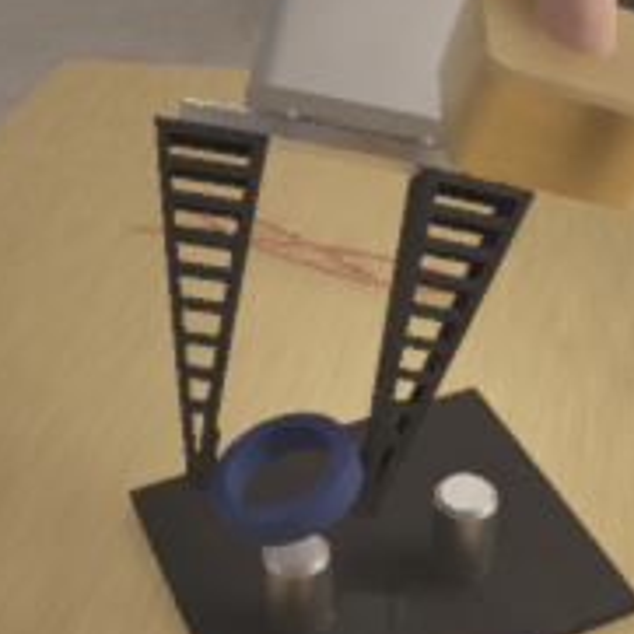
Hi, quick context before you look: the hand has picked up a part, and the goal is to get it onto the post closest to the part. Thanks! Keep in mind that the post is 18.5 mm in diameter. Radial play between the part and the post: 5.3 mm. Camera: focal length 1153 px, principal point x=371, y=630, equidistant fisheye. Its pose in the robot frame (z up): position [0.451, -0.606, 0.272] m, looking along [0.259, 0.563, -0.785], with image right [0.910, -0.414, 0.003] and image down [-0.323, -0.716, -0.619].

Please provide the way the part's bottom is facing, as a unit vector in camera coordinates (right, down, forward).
[0.30, 0.58, 0.76]

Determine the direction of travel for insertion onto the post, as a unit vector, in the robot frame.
[0.00, 0.00, -1.00]

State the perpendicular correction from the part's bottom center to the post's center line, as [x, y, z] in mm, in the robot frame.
[-0.4, -1.1, 0.0]

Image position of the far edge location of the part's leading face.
x=289, y=441

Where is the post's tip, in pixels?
x=295, y=547

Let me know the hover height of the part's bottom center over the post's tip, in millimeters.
21.0 mm

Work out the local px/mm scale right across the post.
3.7

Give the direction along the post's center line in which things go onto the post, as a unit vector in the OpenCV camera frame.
[0.00, 0.62, 0.79]

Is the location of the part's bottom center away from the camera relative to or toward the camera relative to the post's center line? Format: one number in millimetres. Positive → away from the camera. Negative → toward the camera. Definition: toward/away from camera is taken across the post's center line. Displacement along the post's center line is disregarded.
1.2

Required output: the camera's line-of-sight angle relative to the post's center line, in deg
42°

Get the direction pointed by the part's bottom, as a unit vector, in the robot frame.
[0.28, -0.11, -0.95]

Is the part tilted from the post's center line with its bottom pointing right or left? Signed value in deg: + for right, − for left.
17

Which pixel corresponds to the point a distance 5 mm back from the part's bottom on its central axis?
x=285, y=477
